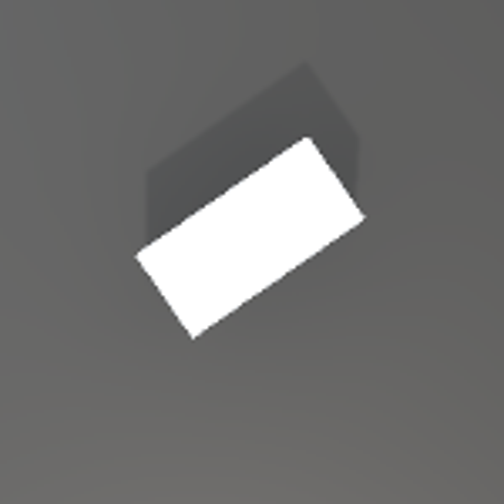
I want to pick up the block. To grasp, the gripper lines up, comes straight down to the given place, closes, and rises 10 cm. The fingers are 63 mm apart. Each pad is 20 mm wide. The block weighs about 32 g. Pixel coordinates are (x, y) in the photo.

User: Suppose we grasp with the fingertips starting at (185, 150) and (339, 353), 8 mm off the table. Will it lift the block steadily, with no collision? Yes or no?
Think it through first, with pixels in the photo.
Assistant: Way in: clear.
The fingers overlap it by 24 mm from their tips.
Width at the pads: 23 mm
Once gripped, the pads press on it head-on.
Weight: about 32 g
Center of mass: (250, 235), 0 mm horizontally from the middle of where it's gripped
The pads can hold that.
Answer: Yes
